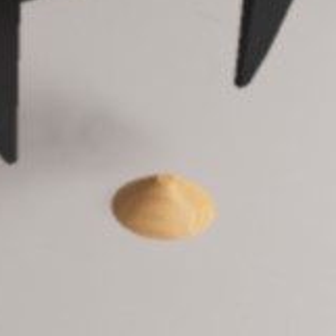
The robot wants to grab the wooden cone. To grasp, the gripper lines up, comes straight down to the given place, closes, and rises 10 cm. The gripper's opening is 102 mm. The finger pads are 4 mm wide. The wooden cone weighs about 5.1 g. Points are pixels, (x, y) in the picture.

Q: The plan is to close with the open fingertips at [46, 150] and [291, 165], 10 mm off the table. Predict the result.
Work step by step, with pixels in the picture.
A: Way in: clear.
Between the pads: nothing. They close 8 mm short of it.
Answer: The fingers miss it, and close on air.
